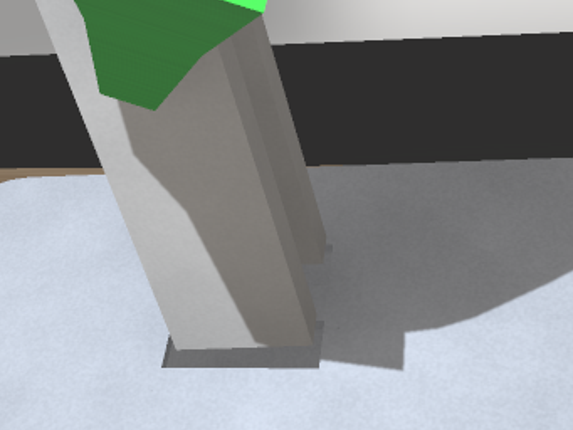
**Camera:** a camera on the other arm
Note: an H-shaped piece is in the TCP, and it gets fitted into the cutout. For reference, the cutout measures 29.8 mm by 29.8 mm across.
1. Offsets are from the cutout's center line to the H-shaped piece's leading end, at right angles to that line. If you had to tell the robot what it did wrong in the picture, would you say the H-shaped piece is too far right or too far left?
I'd say it's too far right.

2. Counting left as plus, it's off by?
-1.2 mm

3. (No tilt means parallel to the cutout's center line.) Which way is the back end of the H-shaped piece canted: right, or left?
It's canted left.

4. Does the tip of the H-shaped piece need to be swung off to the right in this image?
No.

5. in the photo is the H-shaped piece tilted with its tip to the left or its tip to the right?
right
